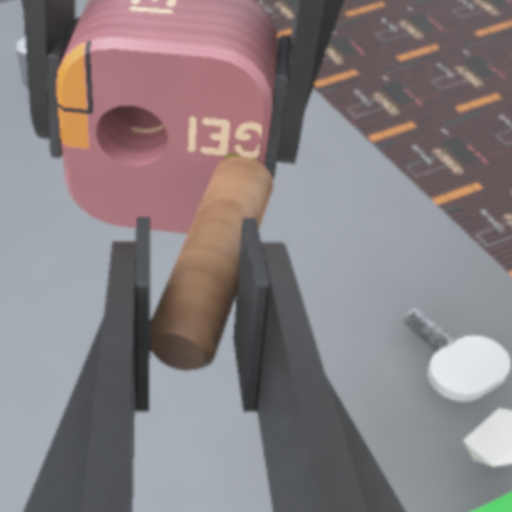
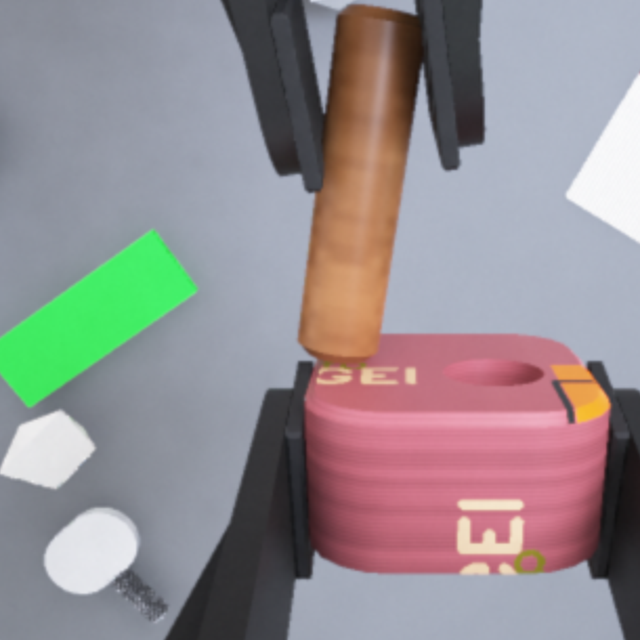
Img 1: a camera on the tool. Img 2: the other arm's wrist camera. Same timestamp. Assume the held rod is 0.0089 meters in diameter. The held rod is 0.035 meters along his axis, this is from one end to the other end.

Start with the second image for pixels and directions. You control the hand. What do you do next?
Tilt the held rod's back end 9 degrees left, pivoting on its tip. Shift the held rod 17 mm right and 4 mm toward the camera. Then push it straight in.
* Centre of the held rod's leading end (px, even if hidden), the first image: [244, 176]
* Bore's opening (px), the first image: [131, 136]
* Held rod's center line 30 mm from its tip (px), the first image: [188, 324]
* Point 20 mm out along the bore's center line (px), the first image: [105, 230]
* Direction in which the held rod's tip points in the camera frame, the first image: [0.31, -0.71, 0.63]
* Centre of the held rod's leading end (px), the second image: [336, 354]
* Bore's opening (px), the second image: [493, 372]
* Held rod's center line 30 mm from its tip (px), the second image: [376, 61]
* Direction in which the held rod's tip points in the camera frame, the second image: [-0.15, 0.92, 0.35]
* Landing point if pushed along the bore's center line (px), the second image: [336, 360]
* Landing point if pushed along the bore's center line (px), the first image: [245, 174]
